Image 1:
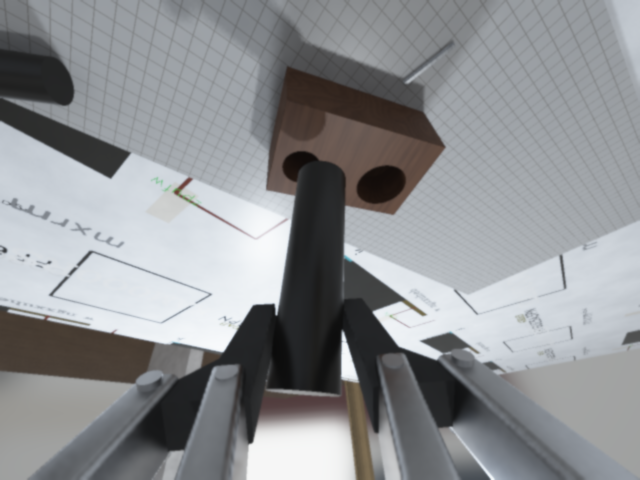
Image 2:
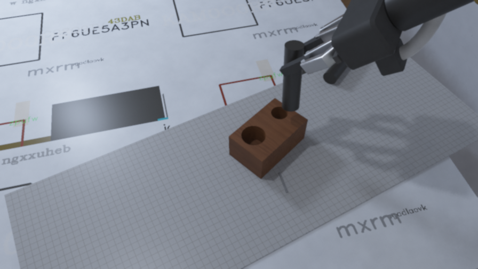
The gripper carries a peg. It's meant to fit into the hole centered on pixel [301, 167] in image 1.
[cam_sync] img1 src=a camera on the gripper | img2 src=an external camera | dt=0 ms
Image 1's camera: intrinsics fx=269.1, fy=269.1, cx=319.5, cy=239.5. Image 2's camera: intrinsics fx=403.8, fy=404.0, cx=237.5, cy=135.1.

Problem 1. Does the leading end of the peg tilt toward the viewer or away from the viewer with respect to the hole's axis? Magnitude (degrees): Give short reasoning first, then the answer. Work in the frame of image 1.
If it were straight, the peg would be seen about 39° from end-on
It's seen about 45° from end-on
Its back end leans 45 - 39 = 6° away from the viewer, so its leading end points toward the viewer
Answer: 6° toward
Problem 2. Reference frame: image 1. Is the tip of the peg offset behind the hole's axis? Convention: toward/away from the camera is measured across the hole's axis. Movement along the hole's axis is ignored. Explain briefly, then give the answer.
Image 1: leading end at (321,179), hole at (301,167)
Image 2: leading end at (290,106), hole at (279,112)
Let g be the gap along the axis, d the offset away from image 1's camera, and s the offset to the right in image 1
s ≈ 10.2 mm
In image 1 it looks 5.6 mm out along the axis: 0.6 g + 0.8 d - 0.04 s = 5.6
In image 2 it looks 13.2 mm across the axis (right is positive): -0.97 d - 0.24 s = 13.2
Solving: g = 31.5 mm, d = -16.1 mm
Answer: No
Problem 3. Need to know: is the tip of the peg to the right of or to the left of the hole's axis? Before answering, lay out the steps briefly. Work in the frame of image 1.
Leading end at (321,179), hole at (301,167)
Gap along the axis ≈ 31.6 mm
Pushed straight in, it lands at (317,142)
Its miss has a component of 17.7 px to the right
Scale that way ≈ 1.74 px/mm
Offset = 17.7 / 1.74 = 10.2 mm
Answer: Right
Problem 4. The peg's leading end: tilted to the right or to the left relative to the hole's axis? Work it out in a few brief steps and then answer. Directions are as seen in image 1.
Leading end at (321,179)
50 mm back along its center line: (313,274)
If it were straight, that would be at (332,267)
The difference has a component of 18.9 px to the left
At about 2.68 px/mm, that's 18.9 / 2.68 = 7.1 mm
Its back end leans asin(7.1 / 50) = 8° that way, so its leading end points to the right
Answer: Right
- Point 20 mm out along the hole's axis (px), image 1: (302,190)
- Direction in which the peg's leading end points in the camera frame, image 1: [0.07, -0.84, 0.53]
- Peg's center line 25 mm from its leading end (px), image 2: (291,90)
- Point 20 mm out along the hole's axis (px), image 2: (280,103)
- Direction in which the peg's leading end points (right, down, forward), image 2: [0.04, 0.73, 0.68]
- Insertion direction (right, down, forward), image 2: [0.00, 0.61, 0.79]
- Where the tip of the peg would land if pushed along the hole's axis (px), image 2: (288,121)
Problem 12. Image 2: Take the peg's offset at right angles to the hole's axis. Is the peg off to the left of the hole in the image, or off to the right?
It's off to the right.
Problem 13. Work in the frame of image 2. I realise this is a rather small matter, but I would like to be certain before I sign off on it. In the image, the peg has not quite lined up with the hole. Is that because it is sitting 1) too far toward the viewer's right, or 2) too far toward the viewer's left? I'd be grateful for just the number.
1
